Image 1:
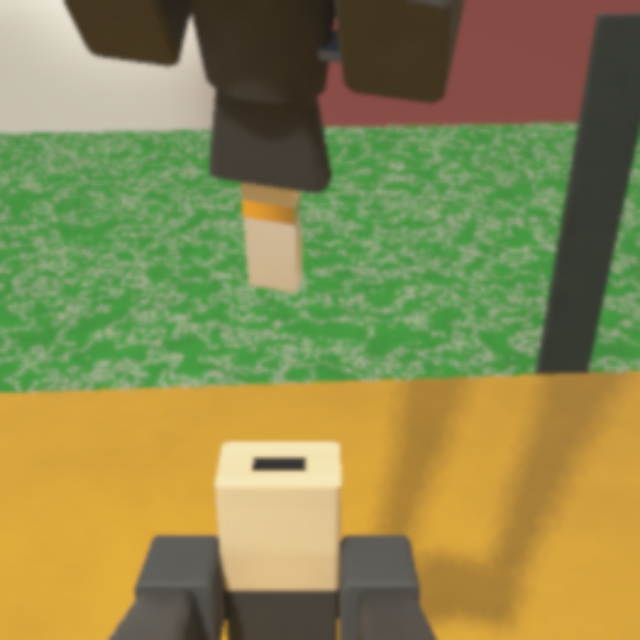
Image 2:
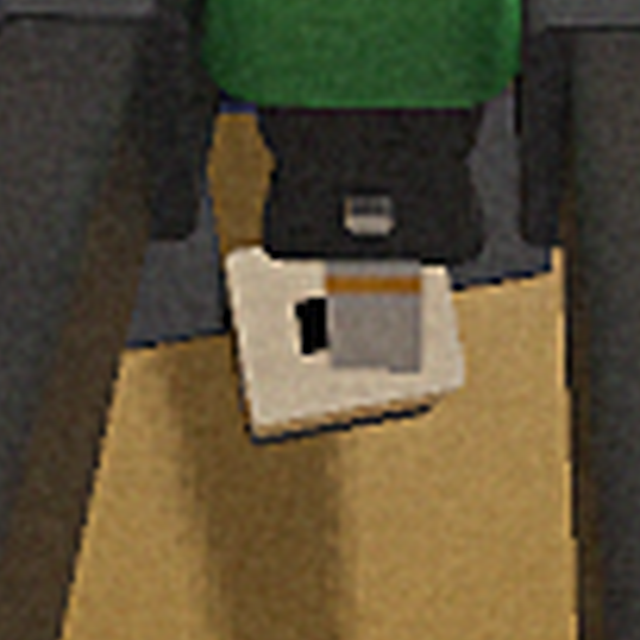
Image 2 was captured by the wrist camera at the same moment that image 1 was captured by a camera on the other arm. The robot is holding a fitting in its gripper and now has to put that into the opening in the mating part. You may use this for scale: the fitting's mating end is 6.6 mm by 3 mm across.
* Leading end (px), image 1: x=275, y=281
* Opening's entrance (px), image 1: x=279, y=464
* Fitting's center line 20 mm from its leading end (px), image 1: x=268, y=147
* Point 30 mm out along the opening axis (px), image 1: x=273, y=256
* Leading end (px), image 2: x=377, y=354
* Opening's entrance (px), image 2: x=346, y=319
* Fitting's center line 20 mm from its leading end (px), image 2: x=371, y=201
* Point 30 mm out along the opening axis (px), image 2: x=367, y=275
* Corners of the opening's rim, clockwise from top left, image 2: x=297, y=304, x=386, y=288, x=395, y=335, x=305, y=351
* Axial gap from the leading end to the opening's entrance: 0.025 m
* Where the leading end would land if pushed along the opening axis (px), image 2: x=358, y=382
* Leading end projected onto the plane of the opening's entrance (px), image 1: x=280, y=448
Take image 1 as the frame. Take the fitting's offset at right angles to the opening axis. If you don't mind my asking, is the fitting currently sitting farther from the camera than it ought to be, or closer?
farther
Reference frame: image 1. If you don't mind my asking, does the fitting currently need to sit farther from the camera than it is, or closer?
closer
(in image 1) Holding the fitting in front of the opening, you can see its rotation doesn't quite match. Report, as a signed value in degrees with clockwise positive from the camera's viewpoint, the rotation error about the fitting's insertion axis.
+13.2 degrees
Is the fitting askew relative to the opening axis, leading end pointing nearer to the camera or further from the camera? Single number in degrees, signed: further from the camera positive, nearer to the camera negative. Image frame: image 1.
24.6
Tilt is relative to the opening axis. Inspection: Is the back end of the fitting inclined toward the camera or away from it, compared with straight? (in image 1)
The back end is inclined 24.6° toward the camera.
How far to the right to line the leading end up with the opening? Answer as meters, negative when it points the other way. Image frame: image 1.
0.000
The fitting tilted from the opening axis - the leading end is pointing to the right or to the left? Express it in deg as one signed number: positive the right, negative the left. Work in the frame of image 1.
1.1
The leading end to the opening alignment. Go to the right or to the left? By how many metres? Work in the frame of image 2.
0.001 m left
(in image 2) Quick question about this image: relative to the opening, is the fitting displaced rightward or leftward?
It's displaced rightward.
